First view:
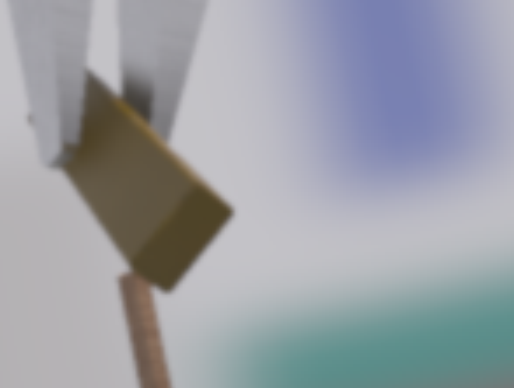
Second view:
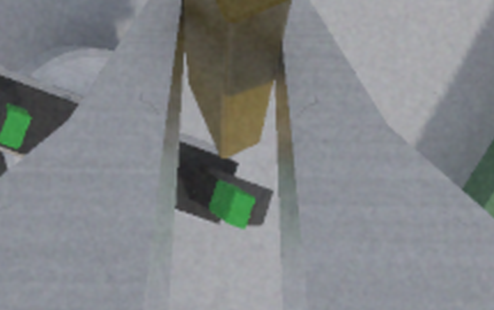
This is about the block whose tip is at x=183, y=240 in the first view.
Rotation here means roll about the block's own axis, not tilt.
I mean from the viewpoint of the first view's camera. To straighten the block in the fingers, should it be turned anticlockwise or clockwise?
anticlockwise
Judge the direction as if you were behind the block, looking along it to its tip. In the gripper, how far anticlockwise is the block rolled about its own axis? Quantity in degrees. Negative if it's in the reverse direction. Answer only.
25
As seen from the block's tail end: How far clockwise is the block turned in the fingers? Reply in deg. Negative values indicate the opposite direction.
-25
